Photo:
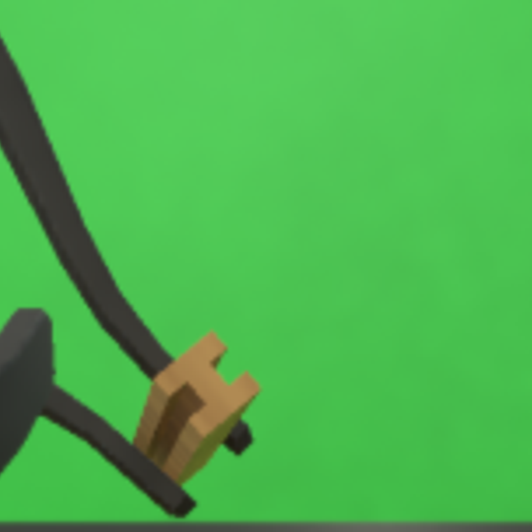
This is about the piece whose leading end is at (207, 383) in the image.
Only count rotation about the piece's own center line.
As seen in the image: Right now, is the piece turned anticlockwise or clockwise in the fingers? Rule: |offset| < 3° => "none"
clockwise
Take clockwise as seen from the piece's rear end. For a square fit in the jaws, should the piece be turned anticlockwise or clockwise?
clockwise
